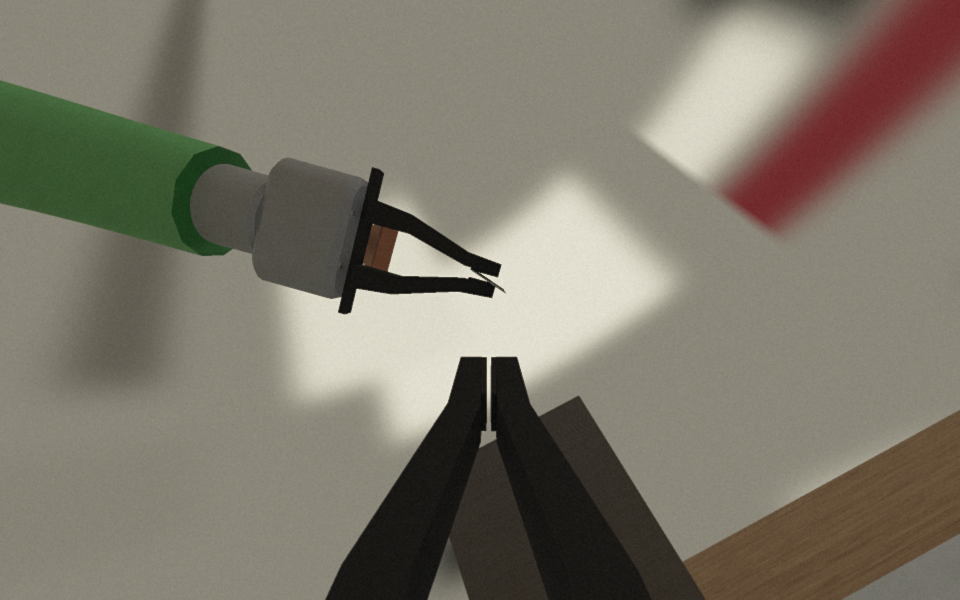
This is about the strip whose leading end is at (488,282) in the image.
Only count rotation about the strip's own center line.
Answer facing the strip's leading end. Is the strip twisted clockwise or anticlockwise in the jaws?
Clockwise
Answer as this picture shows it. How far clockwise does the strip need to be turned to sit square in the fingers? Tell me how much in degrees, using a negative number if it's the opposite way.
-18.5
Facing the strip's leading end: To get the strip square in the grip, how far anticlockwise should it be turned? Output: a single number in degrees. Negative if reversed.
18.5
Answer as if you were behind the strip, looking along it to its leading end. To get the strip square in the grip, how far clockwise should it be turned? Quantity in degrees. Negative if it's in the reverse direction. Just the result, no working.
18.5
